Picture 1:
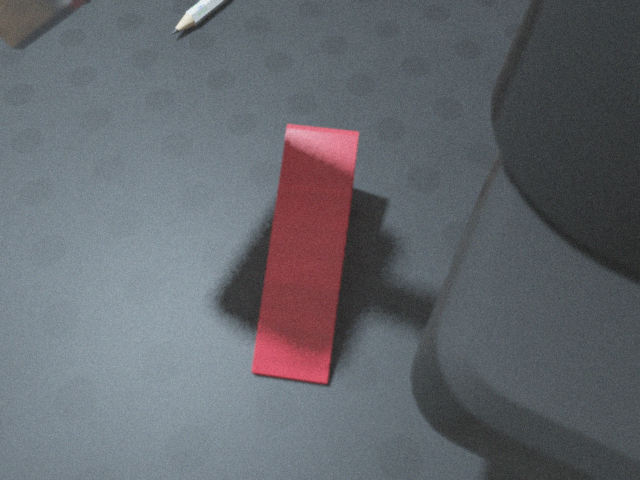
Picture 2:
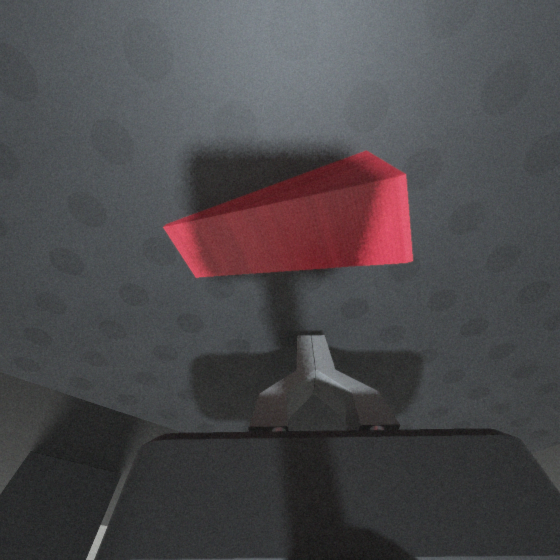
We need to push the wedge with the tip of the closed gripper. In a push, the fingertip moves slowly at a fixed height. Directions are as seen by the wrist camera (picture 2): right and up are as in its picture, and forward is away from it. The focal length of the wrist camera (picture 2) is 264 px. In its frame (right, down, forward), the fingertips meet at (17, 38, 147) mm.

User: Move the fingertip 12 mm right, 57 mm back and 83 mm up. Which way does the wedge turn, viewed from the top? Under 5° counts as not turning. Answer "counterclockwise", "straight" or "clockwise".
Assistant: counterclockwise

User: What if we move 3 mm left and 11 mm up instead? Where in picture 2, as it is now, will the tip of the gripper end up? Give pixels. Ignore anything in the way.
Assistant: (305, 327)
